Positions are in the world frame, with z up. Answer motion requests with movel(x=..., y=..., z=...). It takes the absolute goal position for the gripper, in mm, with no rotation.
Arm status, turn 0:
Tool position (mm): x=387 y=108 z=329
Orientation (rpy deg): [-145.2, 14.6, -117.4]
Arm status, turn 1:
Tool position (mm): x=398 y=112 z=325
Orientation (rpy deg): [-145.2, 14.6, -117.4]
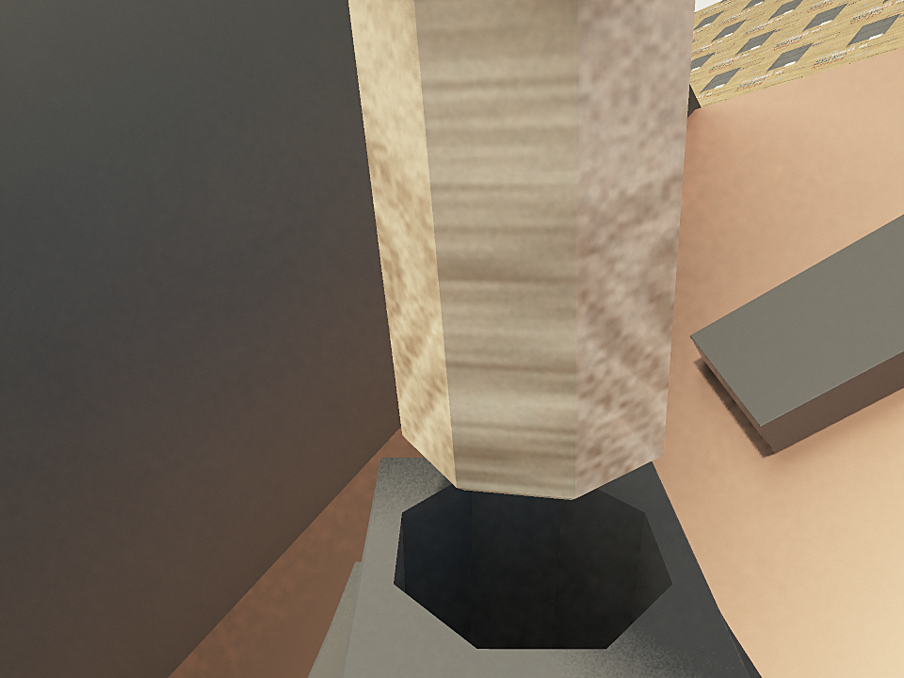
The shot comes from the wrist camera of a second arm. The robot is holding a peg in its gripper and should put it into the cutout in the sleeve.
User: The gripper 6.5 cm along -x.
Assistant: movel(x=333, y=112, z=325)
